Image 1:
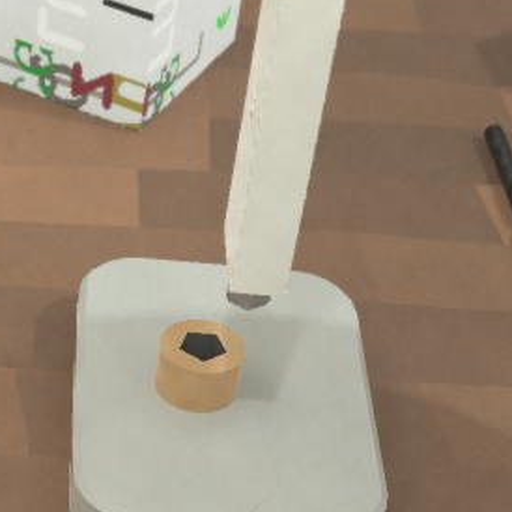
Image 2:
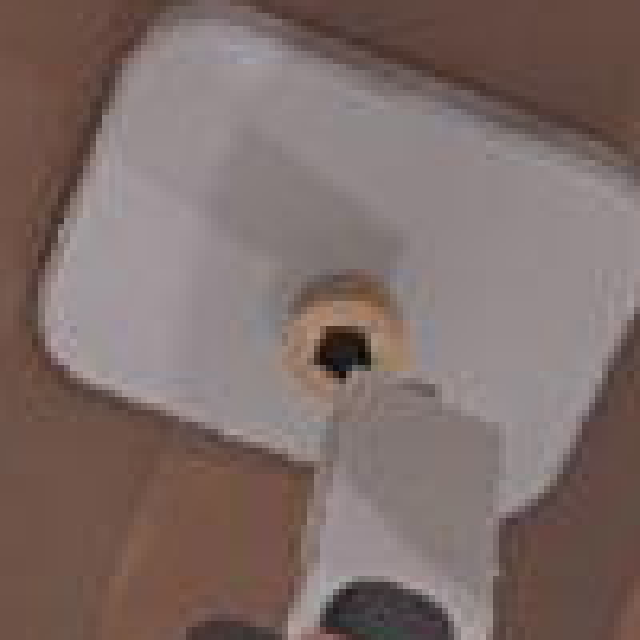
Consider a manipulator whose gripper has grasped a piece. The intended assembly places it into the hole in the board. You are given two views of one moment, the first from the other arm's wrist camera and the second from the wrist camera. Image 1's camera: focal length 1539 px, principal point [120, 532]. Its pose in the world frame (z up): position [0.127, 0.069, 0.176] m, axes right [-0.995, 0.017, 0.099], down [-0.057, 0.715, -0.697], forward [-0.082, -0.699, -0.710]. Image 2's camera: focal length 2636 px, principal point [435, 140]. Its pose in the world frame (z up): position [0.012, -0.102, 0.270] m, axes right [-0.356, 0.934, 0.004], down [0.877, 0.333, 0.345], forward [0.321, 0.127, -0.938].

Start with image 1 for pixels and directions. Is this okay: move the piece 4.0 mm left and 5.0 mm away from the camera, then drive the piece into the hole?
Not yet. Swing the piece's tail end 3° toward the camera, pivoting on its tip. Then make that move, and push it straight in.
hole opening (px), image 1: [202, 345]
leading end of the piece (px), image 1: [246, 300]
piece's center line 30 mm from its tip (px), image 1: [293, 43]
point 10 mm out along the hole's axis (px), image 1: [214, 277]
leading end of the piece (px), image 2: [417, 401]
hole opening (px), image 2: [343, 353]
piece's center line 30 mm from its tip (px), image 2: [394, 577]
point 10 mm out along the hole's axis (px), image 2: [340, 403]
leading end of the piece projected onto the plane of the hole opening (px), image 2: [417, 343]
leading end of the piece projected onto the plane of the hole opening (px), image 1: [231, 378]
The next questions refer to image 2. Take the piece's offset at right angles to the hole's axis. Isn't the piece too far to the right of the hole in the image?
Yes
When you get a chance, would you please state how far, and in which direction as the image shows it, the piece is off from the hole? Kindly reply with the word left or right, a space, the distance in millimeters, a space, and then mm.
right 6.3 mm
